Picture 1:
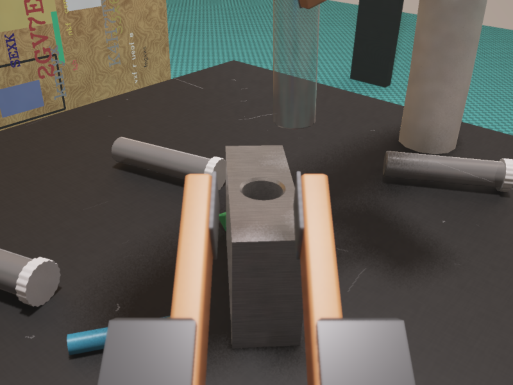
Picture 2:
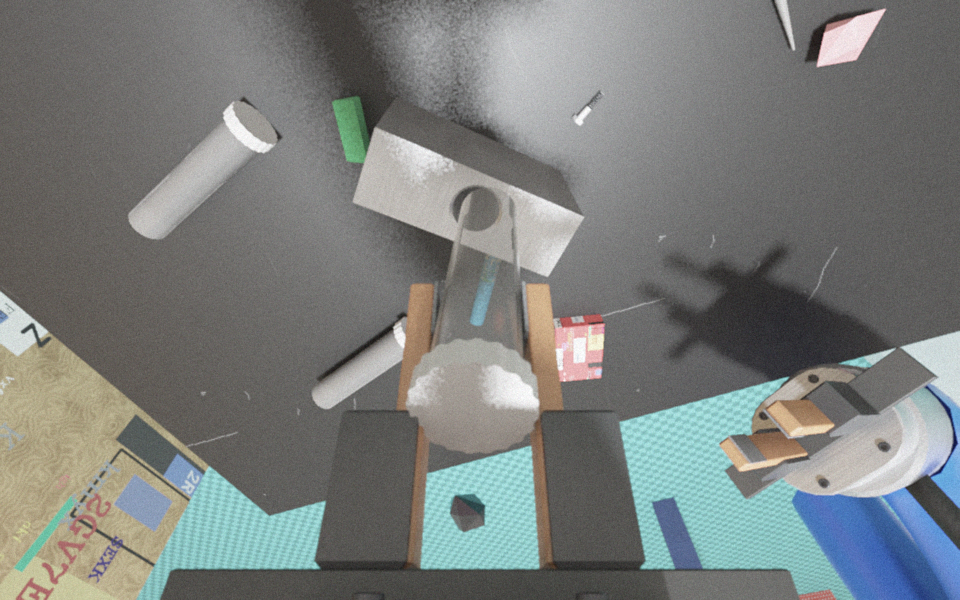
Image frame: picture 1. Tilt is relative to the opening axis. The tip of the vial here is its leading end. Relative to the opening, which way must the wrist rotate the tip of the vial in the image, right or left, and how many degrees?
Left, 2.4 degrees
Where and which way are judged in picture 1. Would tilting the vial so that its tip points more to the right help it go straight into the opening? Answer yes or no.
no
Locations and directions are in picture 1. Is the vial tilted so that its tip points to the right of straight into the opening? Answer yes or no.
yes
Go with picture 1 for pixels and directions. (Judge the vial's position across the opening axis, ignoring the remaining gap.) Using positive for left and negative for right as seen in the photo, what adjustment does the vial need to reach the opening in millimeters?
+15.7 mm
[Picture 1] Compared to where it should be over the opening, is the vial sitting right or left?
right
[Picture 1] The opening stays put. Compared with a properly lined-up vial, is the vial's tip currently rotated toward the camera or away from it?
The tip is rotated 3.4° toward the camera.
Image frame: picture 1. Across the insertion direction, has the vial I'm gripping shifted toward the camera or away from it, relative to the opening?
It has shifted away from the camera.
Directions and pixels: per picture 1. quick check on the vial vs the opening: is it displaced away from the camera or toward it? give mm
away from the camera, 4.2 mm
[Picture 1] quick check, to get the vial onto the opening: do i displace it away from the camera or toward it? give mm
toward the camera, 4.2 mm
